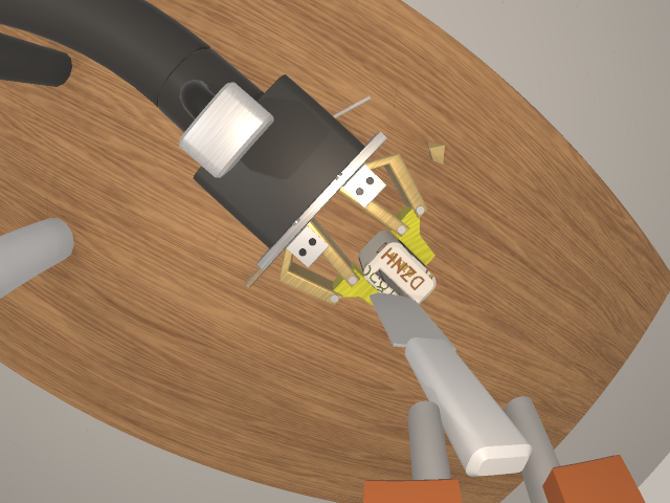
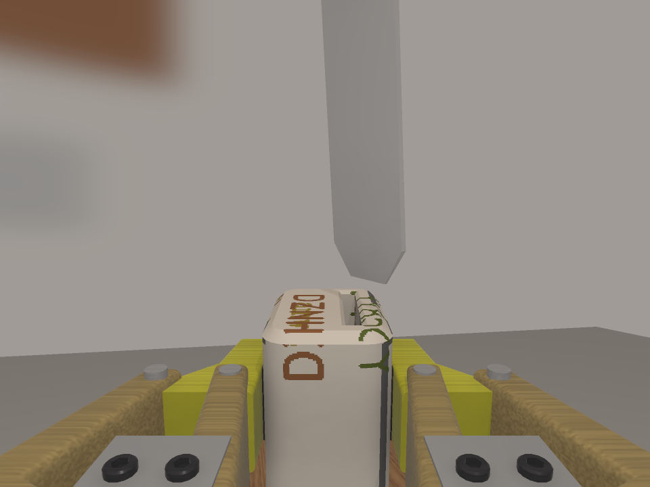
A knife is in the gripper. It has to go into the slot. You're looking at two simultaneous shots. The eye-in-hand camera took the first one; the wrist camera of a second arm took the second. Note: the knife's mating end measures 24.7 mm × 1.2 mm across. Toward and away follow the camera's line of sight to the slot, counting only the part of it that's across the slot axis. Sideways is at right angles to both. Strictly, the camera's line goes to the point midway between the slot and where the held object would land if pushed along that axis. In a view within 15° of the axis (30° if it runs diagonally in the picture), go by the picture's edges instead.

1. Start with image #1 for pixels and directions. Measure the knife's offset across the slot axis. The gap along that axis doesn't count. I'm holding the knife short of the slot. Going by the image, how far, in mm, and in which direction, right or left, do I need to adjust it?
4 mm, right
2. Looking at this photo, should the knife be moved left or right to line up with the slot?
It should be moved right.
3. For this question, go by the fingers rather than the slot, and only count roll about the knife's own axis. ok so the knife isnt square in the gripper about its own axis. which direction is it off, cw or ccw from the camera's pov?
cw
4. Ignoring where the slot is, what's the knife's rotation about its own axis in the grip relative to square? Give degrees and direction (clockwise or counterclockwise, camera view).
9° clockwise
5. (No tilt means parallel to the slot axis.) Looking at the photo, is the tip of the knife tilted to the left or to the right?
To the left.
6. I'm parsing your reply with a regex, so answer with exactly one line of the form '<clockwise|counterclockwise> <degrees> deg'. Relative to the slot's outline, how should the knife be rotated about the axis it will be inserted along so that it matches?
clockwise 34 deg
